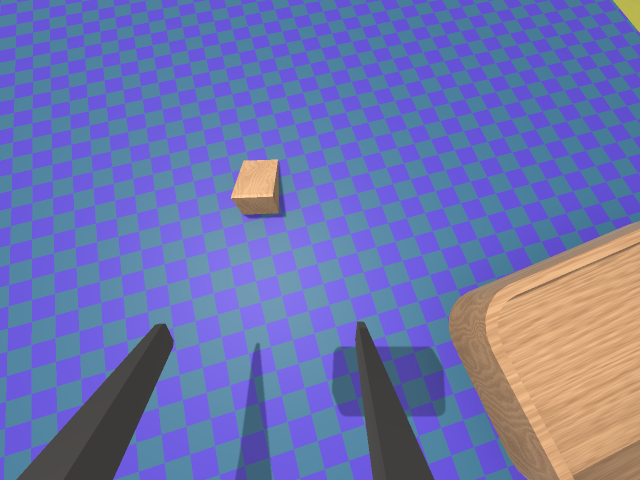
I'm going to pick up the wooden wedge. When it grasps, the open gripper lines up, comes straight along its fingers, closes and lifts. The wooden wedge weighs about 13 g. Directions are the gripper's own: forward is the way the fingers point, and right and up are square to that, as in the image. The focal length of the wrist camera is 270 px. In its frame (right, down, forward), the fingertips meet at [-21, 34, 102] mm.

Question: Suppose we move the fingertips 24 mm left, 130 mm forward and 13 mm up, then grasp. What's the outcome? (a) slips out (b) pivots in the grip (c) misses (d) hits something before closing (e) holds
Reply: e

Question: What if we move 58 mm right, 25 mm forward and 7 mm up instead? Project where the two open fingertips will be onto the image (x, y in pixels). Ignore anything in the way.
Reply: [322, 272] and [479, 271]

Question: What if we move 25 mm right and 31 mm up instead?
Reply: [221, 268] and [444, 266]

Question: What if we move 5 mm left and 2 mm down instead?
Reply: [156, 335] and [341, 333]

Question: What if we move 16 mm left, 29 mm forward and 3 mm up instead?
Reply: [161, 274] and [314, 273]

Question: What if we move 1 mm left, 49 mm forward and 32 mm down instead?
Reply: [222, 297] and [340, 296]

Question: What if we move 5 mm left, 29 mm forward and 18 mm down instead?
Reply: [197, 306] and [337, 305]
